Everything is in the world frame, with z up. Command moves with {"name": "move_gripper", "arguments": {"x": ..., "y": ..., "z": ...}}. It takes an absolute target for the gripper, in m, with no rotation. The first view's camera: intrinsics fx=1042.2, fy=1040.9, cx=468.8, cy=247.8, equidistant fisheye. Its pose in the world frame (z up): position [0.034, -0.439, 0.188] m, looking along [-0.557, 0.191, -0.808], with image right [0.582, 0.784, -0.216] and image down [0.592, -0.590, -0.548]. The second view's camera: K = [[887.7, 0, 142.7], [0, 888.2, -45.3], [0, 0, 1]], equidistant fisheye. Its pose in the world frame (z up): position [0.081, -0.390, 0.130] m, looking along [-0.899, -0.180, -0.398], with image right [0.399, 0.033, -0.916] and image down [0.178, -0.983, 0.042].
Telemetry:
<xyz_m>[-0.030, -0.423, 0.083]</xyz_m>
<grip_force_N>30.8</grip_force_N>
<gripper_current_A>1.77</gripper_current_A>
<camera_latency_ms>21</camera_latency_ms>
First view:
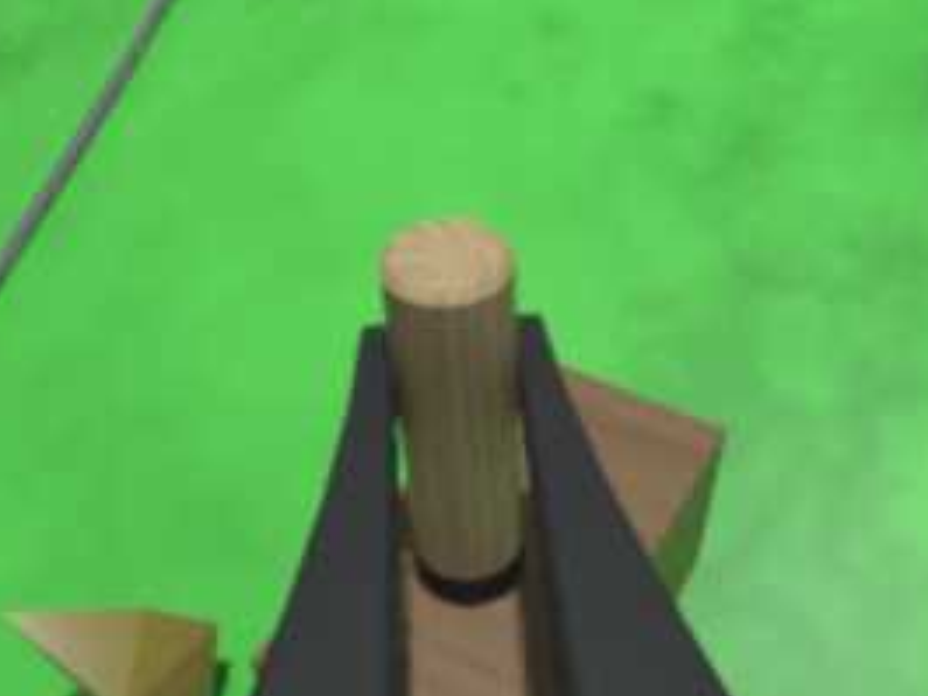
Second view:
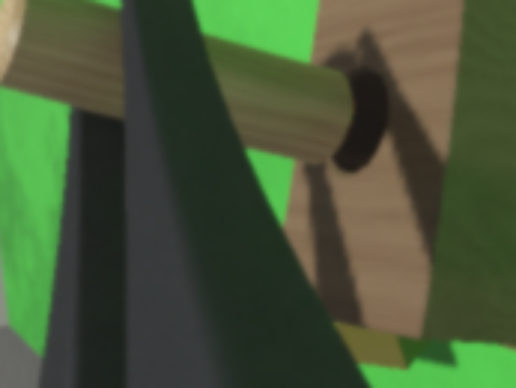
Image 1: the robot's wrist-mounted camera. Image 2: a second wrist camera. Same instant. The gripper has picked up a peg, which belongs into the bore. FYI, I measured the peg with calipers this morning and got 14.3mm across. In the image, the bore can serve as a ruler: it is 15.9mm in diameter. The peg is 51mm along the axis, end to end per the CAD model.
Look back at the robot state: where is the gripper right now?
[-0.030, -0.423, 0.083]
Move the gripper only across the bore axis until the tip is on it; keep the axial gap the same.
{"name": "move_gripper", "arguments": {"x": -0.031, "y": -0.423, "z": 0.083}}
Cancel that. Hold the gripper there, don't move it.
{"name": "move_gripper", "arguments": {"x": -0.030, "y": -0.423, "z": 0.083}}
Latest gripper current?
1.77 A
